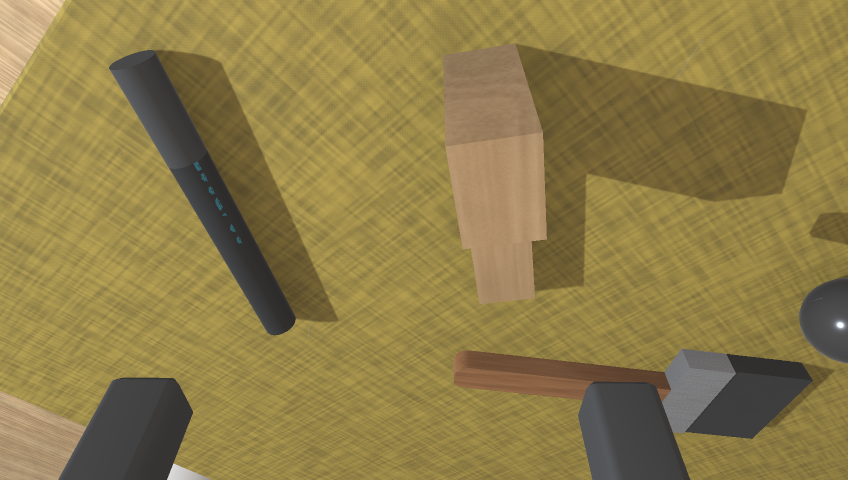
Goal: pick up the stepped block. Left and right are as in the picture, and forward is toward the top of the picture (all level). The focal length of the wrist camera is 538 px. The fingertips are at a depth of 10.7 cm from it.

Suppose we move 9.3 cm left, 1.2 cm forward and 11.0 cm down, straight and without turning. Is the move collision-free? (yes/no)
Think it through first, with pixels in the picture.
Path of the gripper's tip: [383, 394] to [135, 91]
Height above the table: 12.8 cm to 1.8 cm
Nothing is in the way.
Answer: yes

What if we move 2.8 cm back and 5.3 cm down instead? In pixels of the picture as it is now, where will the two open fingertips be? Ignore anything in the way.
[274, 298] and [528, 299]

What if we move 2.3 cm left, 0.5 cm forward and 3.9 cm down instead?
[146, 246] and [458, 248]

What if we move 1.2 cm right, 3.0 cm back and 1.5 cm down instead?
[290, 411] and [595, 414]

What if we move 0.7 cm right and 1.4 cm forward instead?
[203, 348] and [632, 351]
